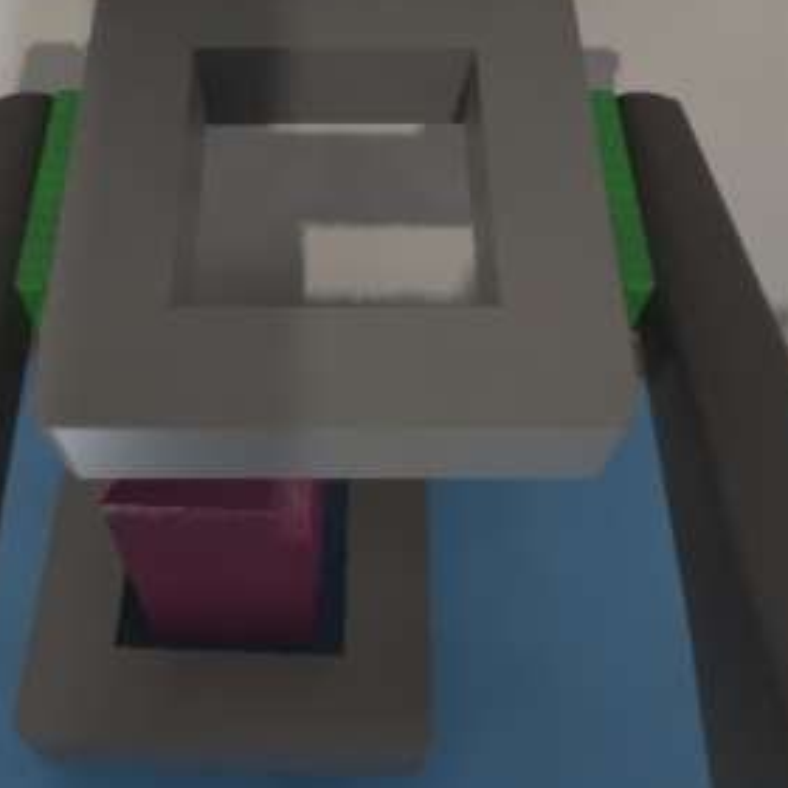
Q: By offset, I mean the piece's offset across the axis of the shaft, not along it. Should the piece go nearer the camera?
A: Yes

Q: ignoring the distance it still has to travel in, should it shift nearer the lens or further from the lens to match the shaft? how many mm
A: nearer the lens, 9.0 mm

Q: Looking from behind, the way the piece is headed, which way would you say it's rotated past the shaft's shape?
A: Counterclockwise.

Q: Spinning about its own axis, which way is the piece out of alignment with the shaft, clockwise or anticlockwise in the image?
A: It's out anticlockwise.

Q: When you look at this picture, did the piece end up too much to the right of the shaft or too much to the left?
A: right

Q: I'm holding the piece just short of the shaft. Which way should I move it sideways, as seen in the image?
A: Left.

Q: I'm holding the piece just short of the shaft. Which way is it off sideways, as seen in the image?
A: Right.

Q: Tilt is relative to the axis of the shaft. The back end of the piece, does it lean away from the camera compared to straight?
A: No

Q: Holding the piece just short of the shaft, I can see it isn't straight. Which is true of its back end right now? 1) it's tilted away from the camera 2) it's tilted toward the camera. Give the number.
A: 2
